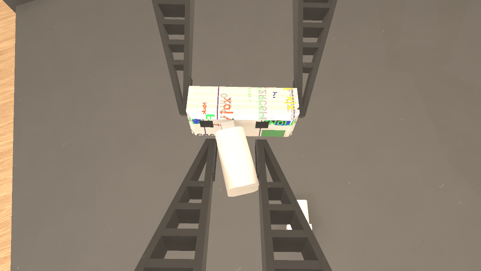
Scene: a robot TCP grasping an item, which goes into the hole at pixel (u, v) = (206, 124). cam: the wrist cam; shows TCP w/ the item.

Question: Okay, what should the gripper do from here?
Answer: Tilt the item's back end 13.5° left and 2.7° away from the camera, pivoting on its leading end. Move the item 9.4 mm left and 1.7 mm away from the camera. Then slide it straight in.
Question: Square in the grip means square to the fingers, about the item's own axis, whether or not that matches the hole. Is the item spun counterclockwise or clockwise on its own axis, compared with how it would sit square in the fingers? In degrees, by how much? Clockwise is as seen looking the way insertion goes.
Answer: Unclear from this view: probably between 19.0° clockwise and 19.0° counterclockwise. A closer look or another angle would help.
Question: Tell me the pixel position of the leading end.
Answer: [227, 125]
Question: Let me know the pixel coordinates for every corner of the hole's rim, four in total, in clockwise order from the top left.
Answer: [199, 120], [212, 120], [213, 127], [200, 127]
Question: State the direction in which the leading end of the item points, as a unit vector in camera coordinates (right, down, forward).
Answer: [-0.23, -0.85, 0.48]
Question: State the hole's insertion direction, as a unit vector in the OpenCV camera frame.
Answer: [0.01, -0.88, 0.47]
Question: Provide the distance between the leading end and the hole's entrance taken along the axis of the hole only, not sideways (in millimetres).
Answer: 0.9 mm
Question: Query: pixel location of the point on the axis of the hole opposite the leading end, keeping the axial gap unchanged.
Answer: [206, 125]
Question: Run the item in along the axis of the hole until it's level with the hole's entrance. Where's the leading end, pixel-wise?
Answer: [227, 123]
